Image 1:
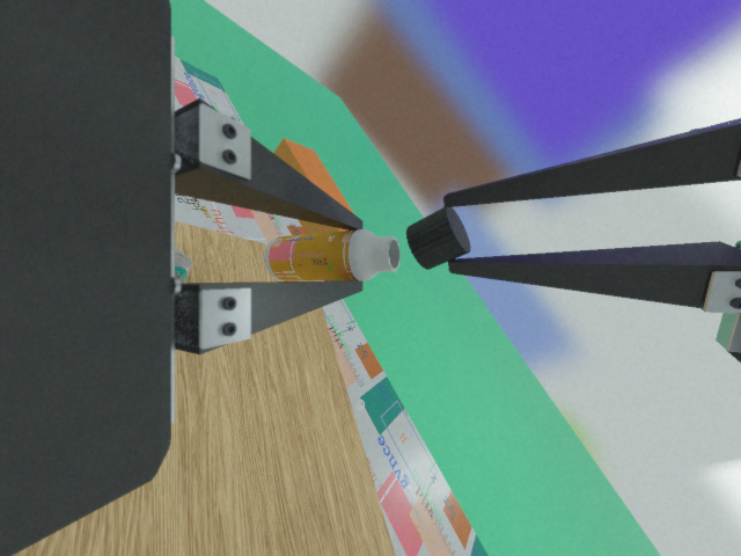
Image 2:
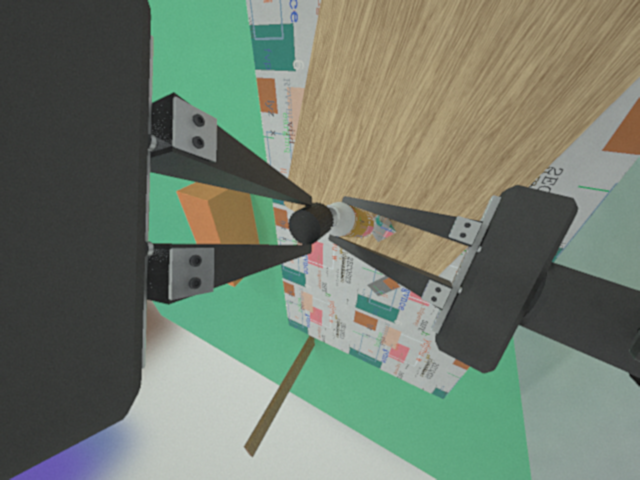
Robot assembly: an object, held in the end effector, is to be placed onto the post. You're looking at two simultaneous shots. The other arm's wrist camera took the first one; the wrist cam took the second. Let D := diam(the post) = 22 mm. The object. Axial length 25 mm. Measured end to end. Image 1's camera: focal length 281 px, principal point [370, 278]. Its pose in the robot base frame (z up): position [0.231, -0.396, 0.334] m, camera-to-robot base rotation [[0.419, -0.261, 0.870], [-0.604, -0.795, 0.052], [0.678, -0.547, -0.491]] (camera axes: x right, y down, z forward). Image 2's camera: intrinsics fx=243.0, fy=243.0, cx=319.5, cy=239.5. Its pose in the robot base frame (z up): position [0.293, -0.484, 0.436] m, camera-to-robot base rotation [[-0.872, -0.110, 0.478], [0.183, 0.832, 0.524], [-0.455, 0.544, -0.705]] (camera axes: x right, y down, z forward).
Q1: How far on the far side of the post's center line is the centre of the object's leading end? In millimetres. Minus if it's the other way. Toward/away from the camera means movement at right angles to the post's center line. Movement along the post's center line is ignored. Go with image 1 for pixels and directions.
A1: 1
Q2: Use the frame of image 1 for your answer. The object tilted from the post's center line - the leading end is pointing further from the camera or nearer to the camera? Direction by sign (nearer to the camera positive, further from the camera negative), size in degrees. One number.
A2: -7
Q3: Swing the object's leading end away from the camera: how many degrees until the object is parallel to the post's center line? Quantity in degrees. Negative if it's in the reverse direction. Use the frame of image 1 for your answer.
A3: -7
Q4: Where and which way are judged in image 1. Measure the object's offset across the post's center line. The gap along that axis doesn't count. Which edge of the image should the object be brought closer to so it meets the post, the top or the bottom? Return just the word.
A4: bottom
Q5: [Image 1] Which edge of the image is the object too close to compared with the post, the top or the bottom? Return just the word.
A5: top
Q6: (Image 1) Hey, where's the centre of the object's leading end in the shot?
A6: [419, 247]
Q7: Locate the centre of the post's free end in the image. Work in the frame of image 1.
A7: [394, 254]
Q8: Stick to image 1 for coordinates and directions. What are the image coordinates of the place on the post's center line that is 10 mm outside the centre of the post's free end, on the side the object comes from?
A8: [409, 253]
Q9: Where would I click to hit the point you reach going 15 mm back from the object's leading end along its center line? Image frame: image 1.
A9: [442, 236]
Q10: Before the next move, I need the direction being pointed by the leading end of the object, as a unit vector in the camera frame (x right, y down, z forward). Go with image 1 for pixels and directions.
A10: [-0.77, 0.35, 0.54]
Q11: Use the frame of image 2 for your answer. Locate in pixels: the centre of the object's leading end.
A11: [318, 218]
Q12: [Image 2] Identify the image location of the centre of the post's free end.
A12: [328, 217]
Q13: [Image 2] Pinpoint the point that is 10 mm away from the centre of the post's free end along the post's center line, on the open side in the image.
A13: [323, 215]
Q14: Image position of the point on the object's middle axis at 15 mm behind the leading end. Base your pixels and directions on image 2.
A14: [310, 224]
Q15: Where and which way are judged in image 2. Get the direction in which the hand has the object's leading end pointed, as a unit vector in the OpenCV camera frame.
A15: [0.43, -0.36, 0.83]
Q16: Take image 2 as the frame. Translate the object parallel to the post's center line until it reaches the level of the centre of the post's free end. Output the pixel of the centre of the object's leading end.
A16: [326, 220]
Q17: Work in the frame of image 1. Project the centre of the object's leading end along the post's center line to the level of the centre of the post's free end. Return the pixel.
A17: [394, 248]
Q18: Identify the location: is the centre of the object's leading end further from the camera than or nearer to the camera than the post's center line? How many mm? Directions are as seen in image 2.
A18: 1 mm further
